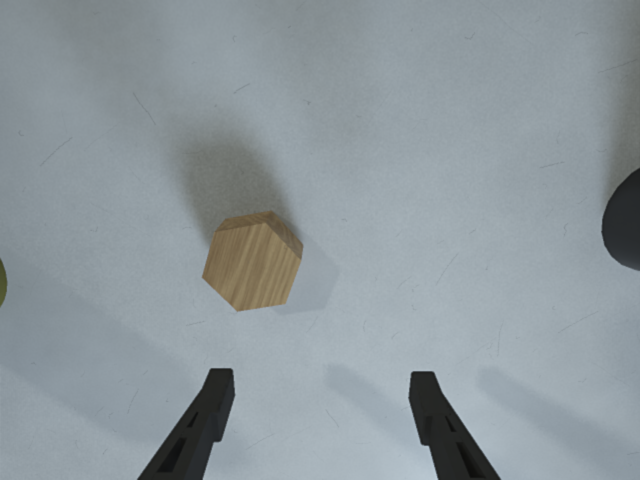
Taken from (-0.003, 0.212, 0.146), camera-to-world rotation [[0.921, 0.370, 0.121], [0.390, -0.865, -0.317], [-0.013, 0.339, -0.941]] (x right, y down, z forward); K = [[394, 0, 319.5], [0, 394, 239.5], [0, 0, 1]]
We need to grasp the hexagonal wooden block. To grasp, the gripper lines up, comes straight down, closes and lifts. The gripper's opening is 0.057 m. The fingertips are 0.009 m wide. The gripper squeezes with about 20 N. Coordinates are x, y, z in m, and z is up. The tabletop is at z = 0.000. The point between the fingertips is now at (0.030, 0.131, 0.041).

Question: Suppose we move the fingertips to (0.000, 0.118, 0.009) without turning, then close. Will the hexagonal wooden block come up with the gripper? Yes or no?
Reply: No

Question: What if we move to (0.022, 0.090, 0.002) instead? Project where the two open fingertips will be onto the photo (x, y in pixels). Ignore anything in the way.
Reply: (207, 384) and (334, 386)

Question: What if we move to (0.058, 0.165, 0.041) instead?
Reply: (355, 328) and (540, 331)

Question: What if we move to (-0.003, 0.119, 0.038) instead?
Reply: (132, 369) and (303, 371)
